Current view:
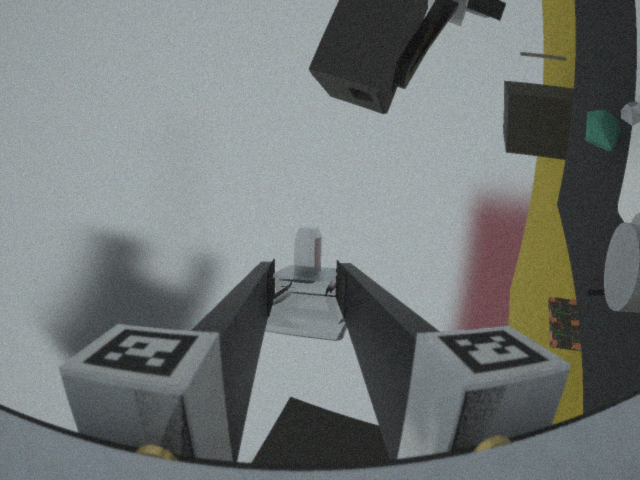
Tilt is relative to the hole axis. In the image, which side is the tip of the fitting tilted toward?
Left
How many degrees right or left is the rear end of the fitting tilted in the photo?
20° right.
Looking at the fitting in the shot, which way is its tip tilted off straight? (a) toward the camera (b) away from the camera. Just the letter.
b
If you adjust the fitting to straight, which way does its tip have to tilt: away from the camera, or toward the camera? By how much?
Toward the camera, 6 degrees
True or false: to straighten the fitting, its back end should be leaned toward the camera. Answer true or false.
false
